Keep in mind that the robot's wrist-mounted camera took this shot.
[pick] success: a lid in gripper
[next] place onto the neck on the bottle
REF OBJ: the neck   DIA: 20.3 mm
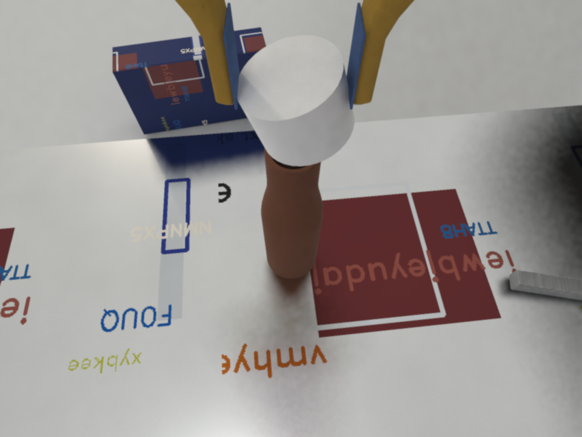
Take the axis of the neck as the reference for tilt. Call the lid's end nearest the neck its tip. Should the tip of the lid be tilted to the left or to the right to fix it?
The tip should be tilted to the left.
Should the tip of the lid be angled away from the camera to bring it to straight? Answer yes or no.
no
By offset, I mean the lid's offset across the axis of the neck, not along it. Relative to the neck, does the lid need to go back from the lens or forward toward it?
Back from the lens, 10.5 mm.
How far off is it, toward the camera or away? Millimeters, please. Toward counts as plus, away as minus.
+10.5 mm
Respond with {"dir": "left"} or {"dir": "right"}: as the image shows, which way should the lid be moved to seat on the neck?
{"dir": "left"}
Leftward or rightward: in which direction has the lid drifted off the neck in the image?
Rightward
